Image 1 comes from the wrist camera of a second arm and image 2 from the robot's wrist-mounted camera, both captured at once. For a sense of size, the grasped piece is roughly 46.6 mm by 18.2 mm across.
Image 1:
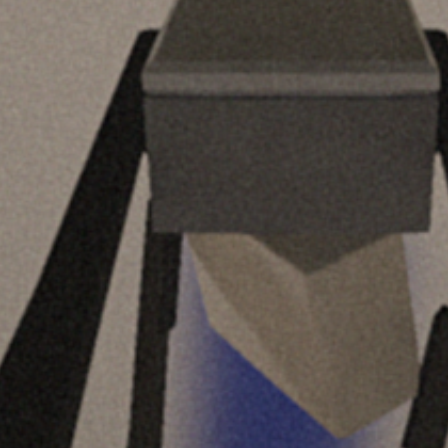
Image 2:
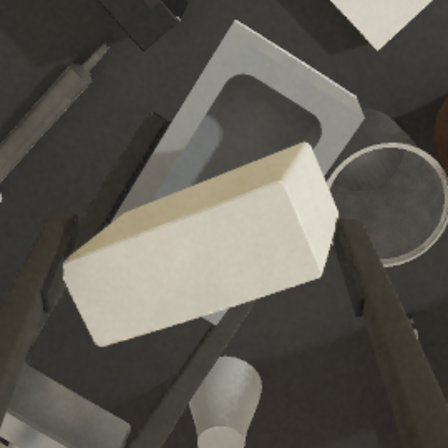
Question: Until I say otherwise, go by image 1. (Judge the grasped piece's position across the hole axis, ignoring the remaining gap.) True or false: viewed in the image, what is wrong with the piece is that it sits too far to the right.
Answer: False
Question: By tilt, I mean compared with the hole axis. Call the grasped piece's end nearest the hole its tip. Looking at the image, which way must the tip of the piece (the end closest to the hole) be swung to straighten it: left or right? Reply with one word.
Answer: right
